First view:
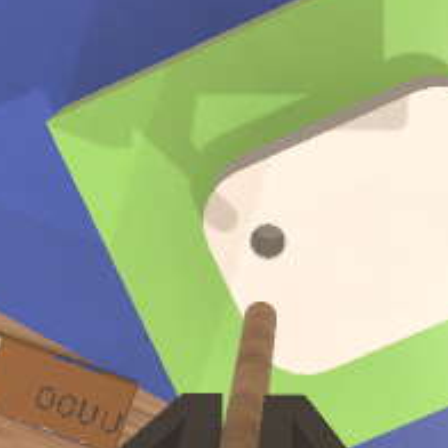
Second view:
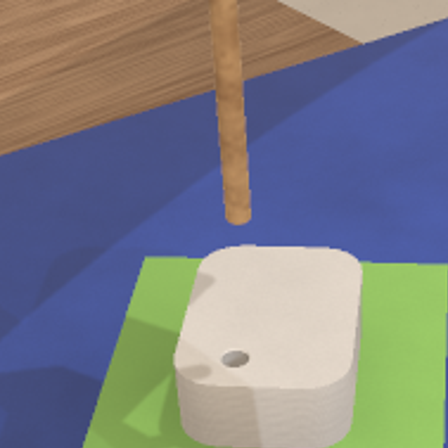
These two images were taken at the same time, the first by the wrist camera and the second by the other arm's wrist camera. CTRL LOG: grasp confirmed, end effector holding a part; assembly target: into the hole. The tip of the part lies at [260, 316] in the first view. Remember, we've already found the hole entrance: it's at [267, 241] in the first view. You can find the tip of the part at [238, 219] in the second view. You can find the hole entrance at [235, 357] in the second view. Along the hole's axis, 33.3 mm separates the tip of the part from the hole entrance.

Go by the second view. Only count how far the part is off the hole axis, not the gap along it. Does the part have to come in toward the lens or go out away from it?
out
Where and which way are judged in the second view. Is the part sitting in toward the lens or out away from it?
in
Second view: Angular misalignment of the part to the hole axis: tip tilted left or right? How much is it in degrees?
0 degrees
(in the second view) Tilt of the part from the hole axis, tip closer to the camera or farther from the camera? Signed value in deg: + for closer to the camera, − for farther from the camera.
0
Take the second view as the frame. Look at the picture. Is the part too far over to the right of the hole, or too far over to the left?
right
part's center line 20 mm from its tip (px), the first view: [254, 359]
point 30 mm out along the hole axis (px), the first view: [260, 289]
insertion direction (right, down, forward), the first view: [0.07, -0.15, 0.99]
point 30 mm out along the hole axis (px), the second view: [224, 231]
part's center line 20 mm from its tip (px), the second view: [231, 118]
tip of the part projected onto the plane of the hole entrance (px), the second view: [248, 361]
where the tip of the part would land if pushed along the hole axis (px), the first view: [269, 260]
